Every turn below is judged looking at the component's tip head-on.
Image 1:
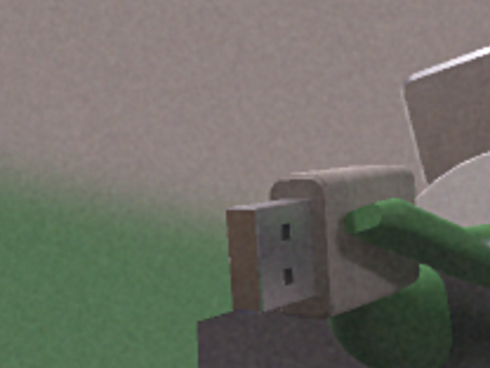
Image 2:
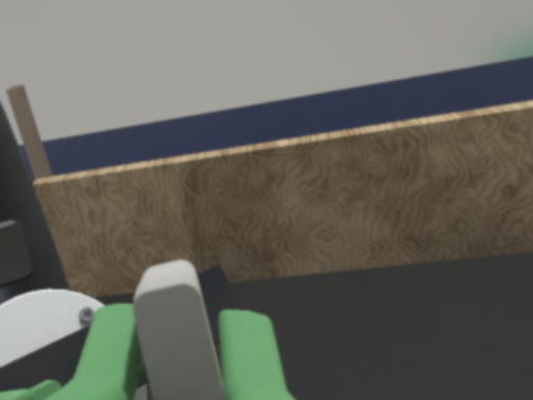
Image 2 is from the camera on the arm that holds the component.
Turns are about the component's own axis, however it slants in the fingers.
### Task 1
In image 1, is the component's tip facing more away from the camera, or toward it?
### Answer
toward

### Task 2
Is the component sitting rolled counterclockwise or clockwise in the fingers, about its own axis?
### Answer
clockwise
